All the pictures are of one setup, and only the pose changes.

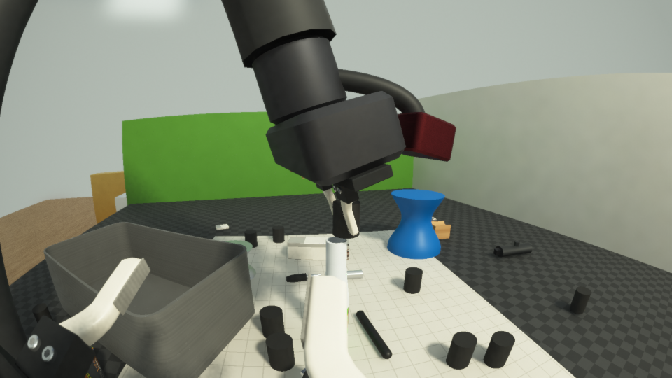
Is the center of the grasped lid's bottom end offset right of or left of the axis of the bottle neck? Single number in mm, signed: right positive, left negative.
7

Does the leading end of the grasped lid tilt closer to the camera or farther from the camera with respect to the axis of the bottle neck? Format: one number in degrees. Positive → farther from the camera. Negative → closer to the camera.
0

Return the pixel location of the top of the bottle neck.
(336, 239)

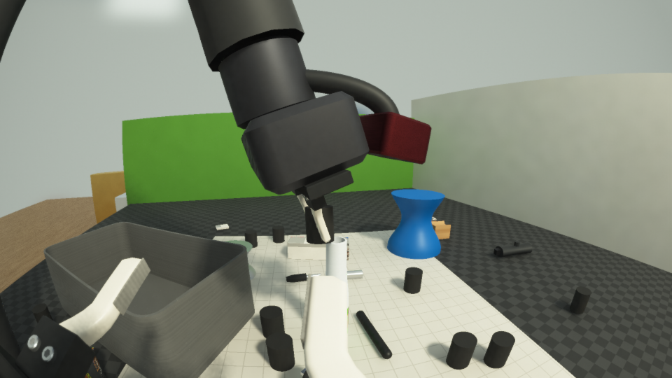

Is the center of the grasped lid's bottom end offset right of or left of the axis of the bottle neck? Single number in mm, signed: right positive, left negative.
-11

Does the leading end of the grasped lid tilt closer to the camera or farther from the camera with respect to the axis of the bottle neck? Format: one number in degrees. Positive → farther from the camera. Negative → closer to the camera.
-7

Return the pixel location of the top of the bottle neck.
(336, 239)

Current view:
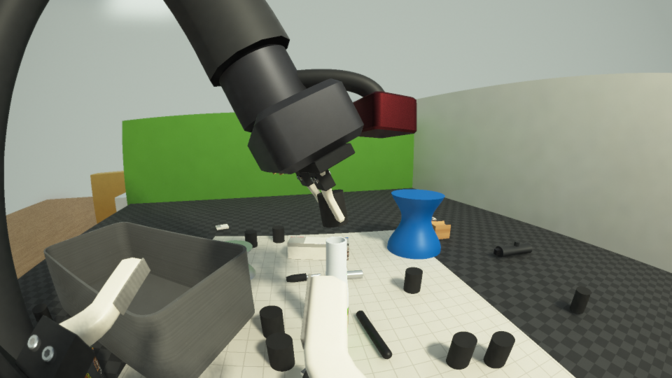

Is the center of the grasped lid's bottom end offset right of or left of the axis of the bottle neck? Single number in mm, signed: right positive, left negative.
-1

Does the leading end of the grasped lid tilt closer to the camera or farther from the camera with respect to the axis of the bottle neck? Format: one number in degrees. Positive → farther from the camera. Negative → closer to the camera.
-2

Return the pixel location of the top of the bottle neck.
(336, 239)

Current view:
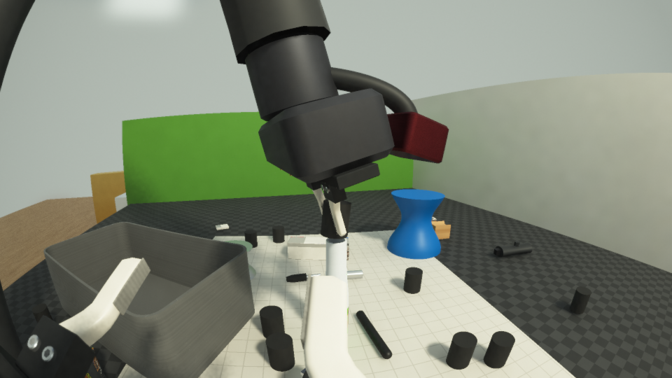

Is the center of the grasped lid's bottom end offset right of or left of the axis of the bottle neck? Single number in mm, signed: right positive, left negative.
-2

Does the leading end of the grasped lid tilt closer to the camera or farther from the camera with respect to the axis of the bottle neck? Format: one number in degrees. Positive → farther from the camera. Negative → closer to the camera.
-3

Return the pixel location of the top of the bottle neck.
(336, 239)

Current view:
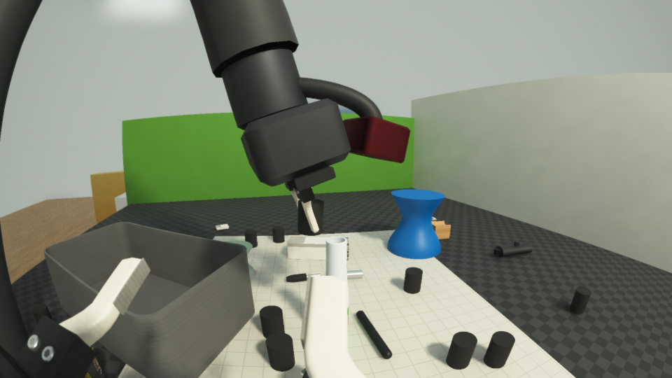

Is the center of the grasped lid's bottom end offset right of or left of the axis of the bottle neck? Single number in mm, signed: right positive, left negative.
-20

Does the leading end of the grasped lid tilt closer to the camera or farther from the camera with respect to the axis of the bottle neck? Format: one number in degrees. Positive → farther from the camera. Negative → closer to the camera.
-1

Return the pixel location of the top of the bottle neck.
(336, 239)

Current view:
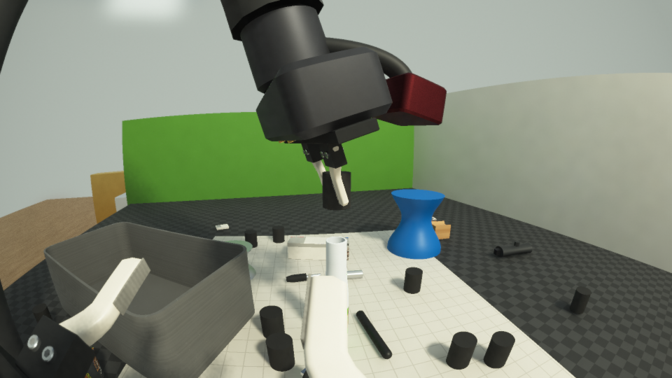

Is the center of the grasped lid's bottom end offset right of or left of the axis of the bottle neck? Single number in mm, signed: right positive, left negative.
0

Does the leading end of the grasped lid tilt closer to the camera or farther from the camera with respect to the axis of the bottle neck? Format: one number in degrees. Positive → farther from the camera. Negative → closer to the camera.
0

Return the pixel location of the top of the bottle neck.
(336, 239)

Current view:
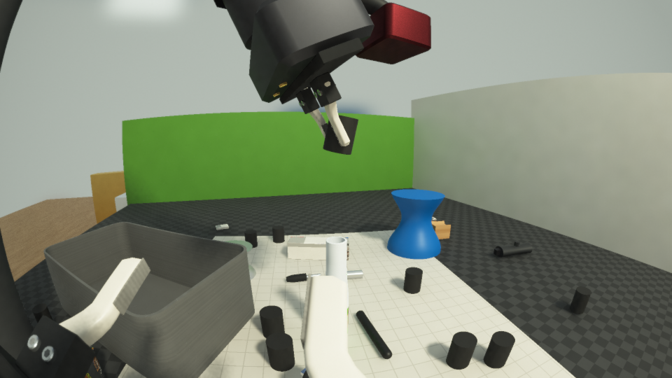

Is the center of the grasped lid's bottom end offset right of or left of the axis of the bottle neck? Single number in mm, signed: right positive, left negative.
0

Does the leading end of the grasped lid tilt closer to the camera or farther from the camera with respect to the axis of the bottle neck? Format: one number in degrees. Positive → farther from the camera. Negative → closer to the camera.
4

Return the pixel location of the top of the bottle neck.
(336, 239)
